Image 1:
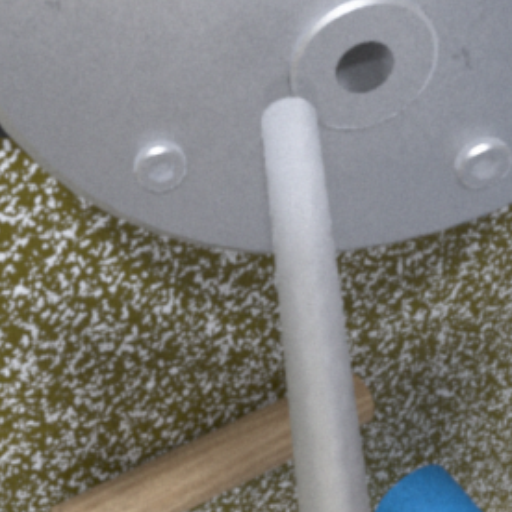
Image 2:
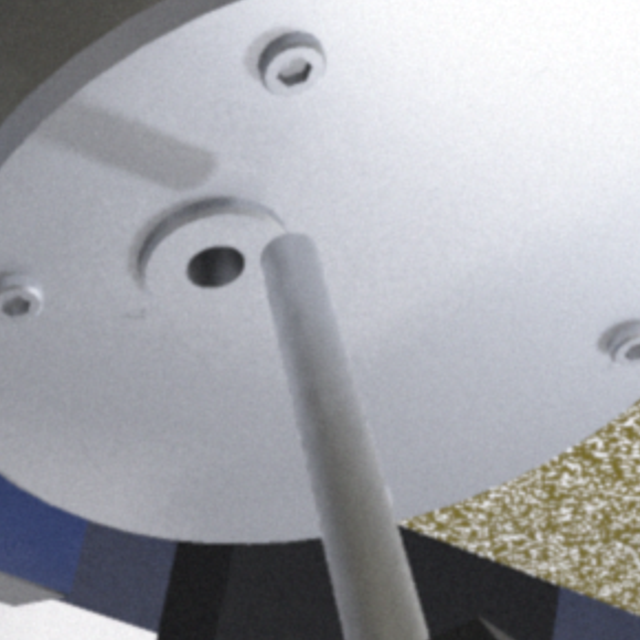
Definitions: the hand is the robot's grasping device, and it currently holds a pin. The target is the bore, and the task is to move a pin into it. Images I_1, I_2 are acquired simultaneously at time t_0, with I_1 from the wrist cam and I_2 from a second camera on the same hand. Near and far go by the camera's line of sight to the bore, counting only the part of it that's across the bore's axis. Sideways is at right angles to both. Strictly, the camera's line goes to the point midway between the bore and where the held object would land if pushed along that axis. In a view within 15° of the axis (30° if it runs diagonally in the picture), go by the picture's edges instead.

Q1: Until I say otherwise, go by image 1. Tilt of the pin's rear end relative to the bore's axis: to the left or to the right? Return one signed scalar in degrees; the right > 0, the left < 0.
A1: -9
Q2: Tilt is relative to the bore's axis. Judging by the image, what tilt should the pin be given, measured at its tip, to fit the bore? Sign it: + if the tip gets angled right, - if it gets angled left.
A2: -9°
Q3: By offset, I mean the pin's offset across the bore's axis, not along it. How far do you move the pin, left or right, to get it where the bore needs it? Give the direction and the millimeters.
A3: 6.8 mm right
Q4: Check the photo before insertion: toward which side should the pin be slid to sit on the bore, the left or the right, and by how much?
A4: The right, 6.8 mm
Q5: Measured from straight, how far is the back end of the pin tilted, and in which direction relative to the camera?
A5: 7°, away from the camera
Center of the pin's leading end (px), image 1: [288, 118]
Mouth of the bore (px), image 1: [364, 67]
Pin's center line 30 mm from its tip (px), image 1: [324, 425]
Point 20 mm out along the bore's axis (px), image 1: [432, 205]
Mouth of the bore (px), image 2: [215, 267]
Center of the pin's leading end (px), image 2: [289, 257]
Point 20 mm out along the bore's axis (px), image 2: [263, 468]
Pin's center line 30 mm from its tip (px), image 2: [364, 553]
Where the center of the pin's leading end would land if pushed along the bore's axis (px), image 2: [274, 205]
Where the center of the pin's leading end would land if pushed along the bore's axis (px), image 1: [275, 83]
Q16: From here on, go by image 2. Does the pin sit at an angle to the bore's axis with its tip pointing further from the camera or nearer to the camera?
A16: Further
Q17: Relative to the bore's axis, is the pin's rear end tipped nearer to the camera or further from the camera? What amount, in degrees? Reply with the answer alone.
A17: Nearer, 11°
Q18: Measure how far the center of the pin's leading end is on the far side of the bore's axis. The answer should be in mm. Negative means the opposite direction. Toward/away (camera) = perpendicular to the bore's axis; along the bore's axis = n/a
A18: -4.7
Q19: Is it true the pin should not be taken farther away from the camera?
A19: No
